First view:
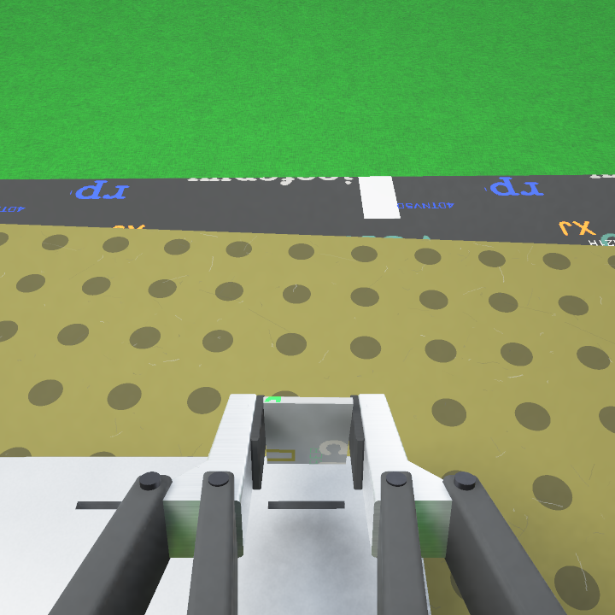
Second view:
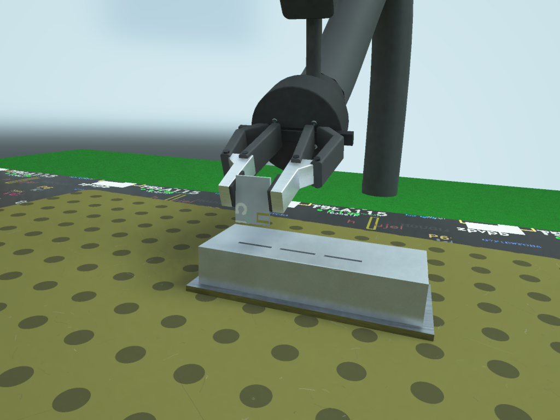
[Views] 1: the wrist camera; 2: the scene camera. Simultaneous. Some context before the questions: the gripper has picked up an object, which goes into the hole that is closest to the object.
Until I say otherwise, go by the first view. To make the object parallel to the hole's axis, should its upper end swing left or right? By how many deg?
left, 1 degree
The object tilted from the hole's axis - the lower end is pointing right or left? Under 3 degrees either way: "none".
none
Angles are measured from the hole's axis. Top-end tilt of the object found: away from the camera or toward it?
The top end is tilted 2° toward the camera.
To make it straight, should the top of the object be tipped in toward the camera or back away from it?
It should be tipped 2 degrees back away from the camera.
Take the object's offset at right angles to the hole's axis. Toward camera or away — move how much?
6 mm toward the camera.
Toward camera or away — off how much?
6 mm away from the camera.
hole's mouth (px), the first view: (306, 505)
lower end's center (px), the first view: (306, 461)
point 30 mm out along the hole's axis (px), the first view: (306, 453)
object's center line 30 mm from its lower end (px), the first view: (308, 404)
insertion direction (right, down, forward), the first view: [0.00, 0.72, 0.69]
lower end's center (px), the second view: (252, 223)
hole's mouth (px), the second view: (254, 244)
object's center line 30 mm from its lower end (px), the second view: (253, 179)
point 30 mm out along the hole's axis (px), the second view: (255, 202)
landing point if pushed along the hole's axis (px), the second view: (251, 247)
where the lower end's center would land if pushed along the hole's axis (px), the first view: (306, 489)
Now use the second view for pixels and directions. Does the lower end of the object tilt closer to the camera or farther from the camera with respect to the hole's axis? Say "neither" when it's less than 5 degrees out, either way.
neither
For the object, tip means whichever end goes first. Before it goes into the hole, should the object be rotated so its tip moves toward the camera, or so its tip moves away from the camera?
It should be rotated so its tip moves away from the camera.
